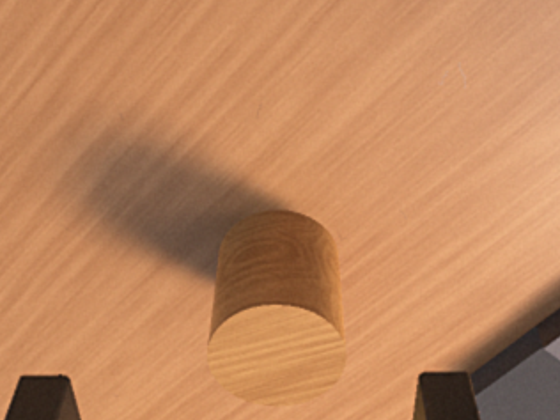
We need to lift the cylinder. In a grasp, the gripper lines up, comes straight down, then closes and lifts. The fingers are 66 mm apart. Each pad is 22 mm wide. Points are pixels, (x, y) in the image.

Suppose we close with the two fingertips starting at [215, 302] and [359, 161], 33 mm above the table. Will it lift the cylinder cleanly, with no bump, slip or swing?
No.
